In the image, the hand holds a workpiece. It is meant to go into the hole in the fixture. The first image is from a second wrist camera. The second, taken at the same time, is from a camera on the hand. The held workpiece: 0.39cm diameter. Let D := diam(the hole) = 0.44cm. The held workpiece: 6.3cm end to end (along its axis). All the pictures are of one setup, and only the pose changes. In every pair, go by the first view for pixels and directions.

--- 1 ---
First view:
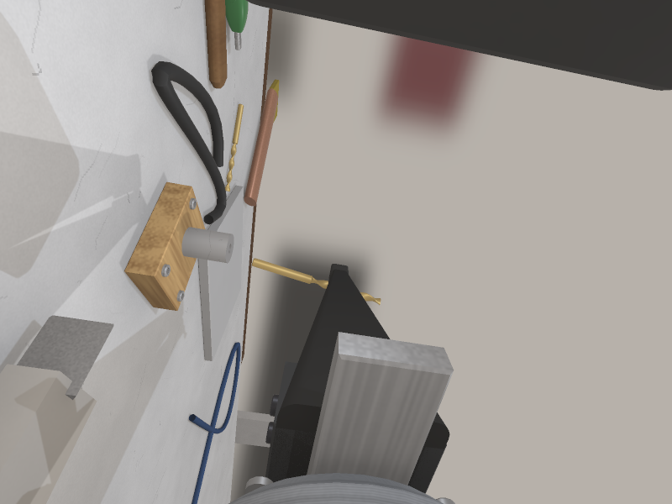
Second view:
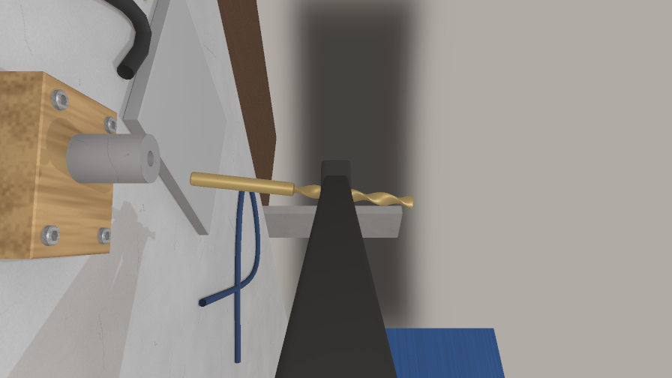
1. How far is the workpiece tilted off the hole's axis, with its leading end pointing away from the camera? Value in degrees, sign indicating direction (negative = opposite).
-5
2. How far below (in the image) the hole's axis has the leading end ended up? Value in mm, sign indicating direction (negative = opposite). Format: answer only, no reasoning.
4.3
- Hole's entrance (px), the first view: (229, 248)
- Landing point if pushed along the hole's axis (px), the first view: (226, 257)

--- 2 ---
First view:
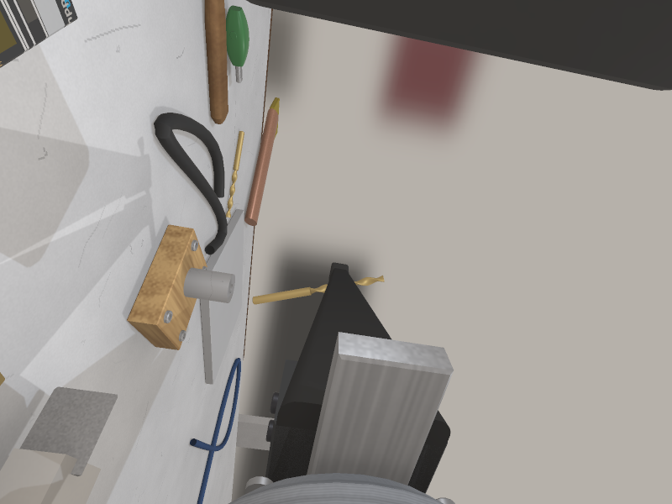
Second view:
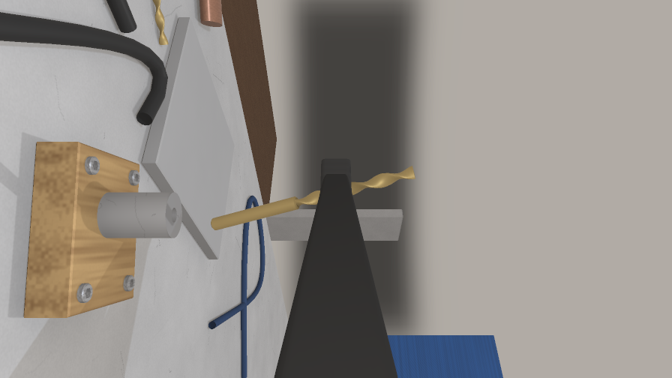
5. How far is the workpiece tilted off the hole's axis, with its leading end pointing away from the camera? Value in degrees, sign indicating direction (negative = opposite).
11
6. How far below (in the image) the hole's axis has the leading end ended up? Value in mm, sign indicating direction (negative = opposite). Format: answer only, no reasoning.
4.0
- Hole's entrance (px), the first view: (231, 288)
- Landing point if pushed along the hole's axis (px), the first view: (230, 297)

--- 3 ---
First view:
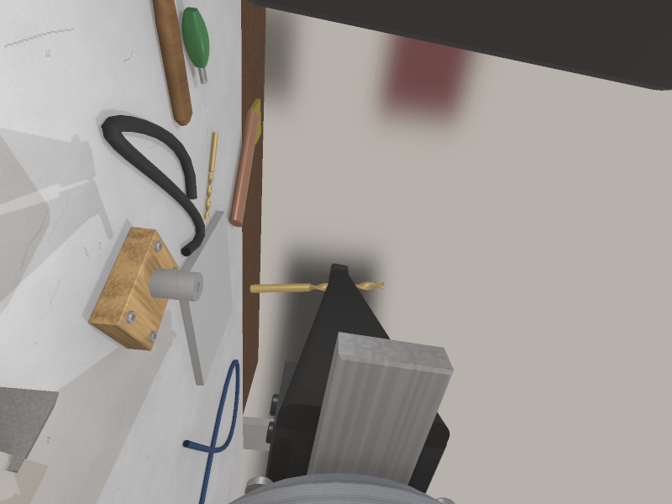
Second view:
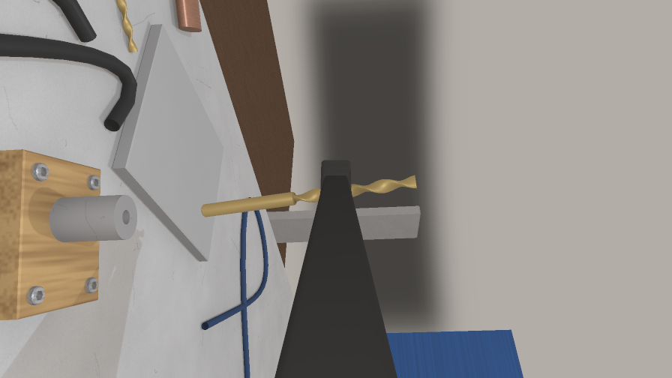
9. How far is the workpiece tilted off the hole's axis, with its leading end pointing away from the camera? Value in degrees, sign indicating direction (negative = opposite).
4
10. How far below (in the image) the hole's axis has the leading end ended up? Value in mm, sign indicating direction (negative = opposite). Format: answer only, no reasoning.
-1.7
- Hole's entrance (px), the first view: (198, 287)
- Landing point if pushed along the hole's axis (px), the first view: (197, 283)

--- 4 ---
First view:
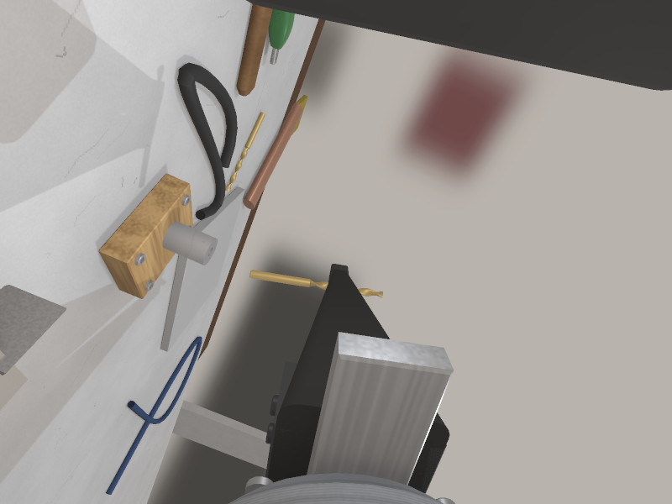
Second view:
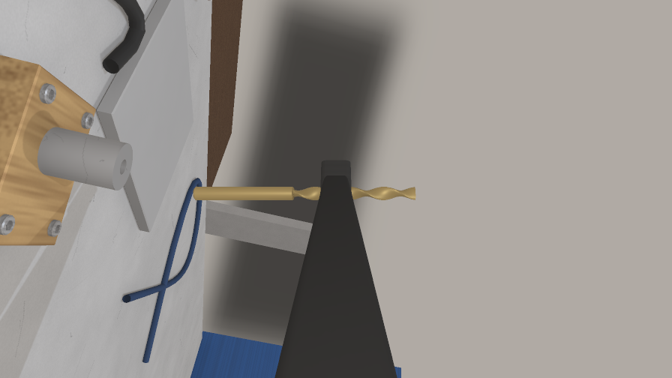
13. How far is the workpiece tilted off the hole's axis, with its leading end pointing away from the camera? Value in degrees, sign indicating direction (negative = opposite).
3
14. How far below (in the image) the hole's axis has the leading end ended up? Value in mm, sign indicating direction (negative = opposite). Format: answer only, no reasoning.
1.9
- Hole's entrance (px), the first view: (210, 251)
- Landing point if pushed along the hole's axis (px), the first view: (207, 255)

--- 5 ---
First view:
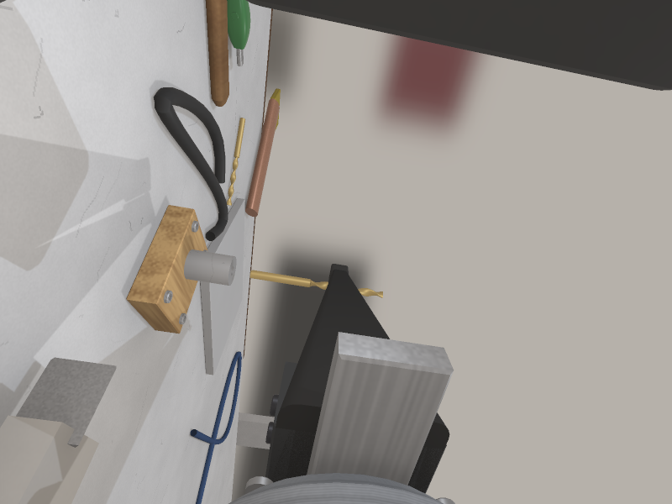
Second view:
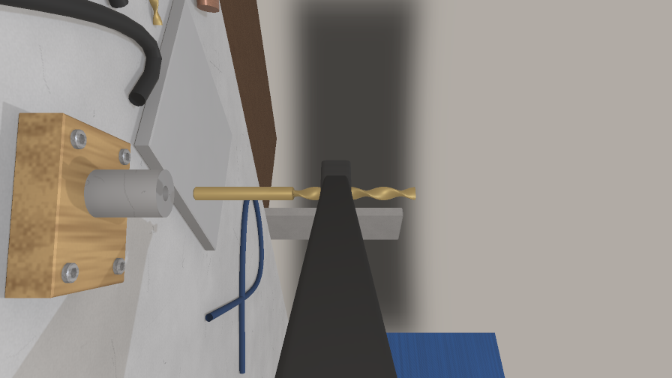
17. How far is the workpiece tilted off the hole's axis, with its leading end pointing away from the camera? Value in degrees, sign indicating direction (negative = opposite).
0
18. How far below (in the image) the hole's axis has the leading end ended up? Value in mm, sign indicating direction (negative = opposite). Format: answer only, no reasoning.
0.0
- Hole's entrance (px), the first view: (232, 271)
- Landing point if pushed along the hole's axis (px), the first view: (232, 271)
